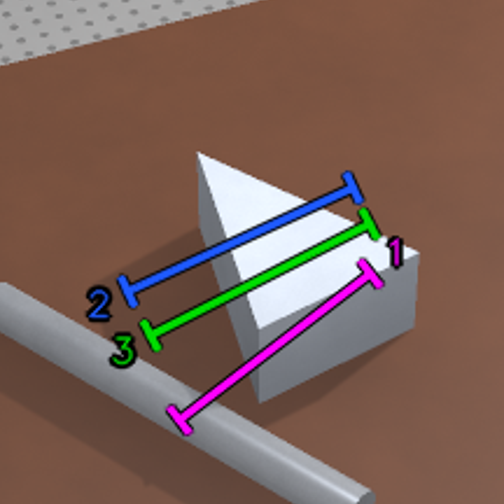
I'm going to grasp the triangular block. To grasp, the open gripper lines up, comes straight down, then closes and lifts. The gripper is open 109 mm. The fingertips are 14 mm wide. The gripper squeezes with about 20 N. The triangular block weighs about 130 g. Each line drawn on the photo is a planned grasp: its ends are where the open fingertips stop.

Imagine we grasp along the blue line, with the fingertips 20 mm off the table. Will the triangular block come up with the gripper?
Yes.
